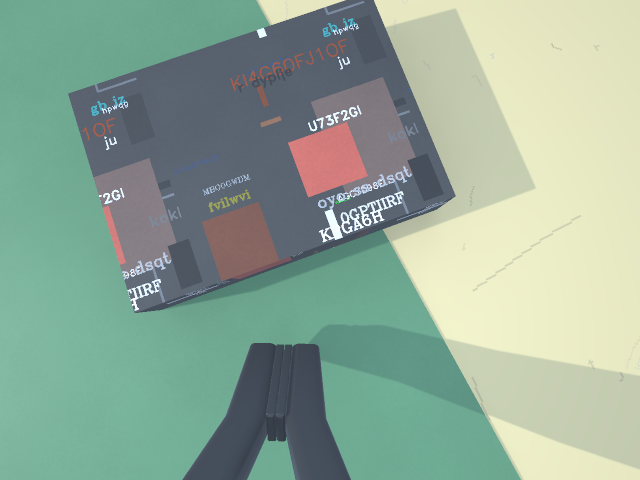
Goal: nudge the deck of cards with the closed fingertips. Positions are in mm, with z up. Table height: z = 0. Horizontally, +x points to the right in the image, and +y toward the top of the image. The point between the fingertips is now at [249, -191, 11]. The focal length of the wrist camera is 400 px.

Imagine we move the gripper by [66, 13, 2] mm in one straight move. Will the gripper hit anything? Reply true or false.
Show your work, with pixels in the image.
Path of the gripper's tip: [284, 356] to [509, 312]
Height above the table: 11 mm to 13 mm
Nothing is in the way.
Answer: false
